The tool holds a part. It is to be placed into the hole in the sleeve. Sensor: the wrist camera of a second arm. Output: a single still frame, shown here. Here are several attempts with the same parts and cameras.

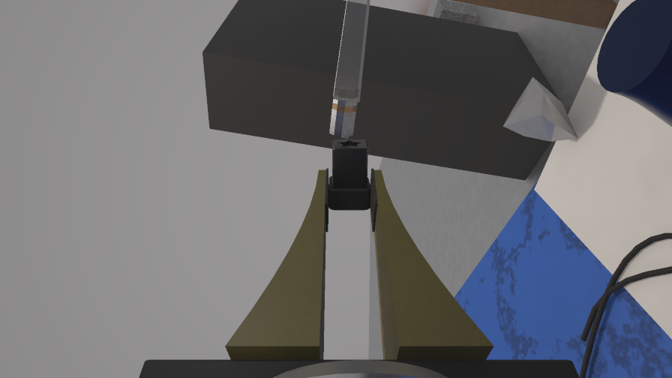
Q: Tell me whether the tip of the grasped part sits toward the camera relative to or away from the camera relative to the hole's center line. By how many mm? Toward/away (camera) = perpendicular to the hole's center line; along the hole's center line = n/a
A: Away, 1.4 mm

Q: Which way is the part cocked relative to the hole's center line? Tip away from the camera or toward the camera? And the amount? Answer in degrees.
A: 0.0 deg

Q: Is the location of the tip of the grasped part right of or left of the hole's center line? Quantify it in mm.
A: Left, 3.3 mm
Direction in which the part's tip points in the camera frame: [-0.12, 0.92, 0.37]

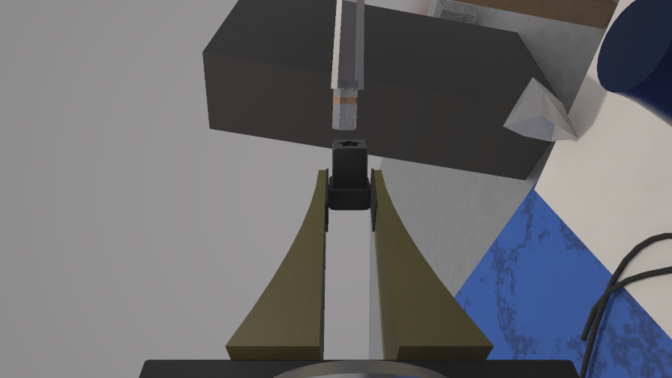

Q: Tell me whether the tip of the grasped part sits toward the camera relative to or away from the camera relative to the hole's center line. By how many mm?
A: Away, 0.1 mm

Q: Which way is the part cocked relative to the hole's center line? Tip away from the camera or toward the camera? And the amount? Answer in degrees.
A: Toward, 7.7 deg

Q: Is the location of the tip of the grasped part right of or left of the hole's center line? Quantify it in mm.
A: Left, 1.9 mm
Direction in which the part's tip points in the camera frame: [-0.04, 0.97, 0.24]
